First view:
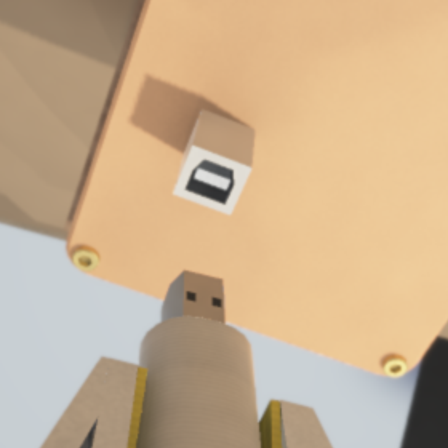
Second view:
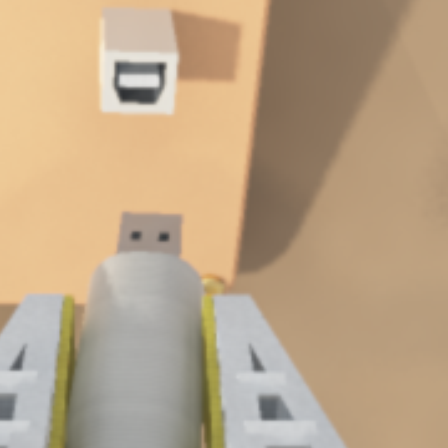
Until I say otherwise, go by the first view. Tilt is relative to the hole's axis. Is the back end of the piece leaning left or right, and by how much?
Right, 6°

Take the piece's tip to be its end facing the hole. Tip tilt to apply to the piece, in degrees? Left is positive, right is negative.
-6°

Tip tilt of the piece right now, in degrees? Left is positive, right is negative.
+6°

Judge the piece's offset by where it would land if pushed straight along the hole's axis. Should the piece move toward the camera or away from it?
away

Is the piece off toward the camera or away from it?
toward

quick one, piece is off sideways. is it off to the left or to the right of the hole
to the right

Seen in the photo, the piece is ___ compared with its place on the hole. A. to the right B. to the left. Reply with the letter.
A
